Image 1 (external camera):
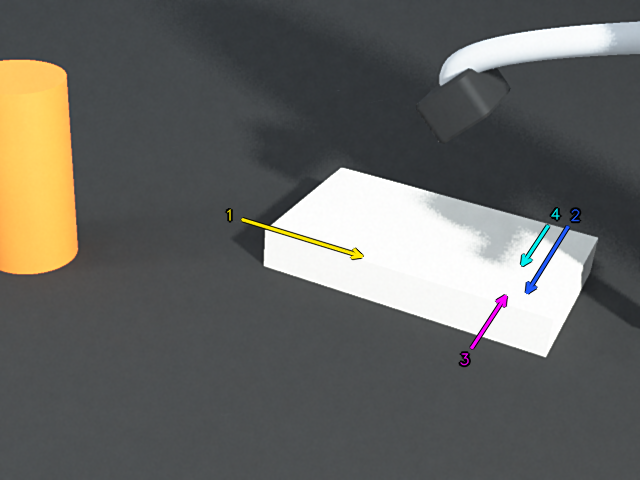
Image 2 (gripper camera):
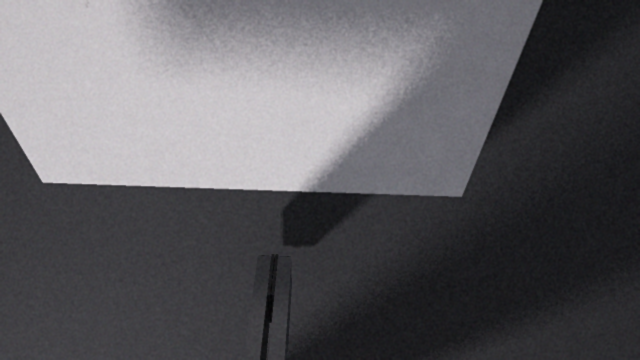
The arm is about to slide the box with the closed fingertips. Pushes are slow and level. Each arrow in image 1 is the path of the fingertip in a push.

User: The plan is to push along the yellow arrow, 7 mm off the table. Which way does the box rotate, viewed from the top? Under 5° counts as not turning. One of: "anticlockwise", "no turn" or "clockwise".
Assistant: anticlockwise

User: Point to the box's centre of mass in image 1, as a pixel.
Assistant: (432, 251)
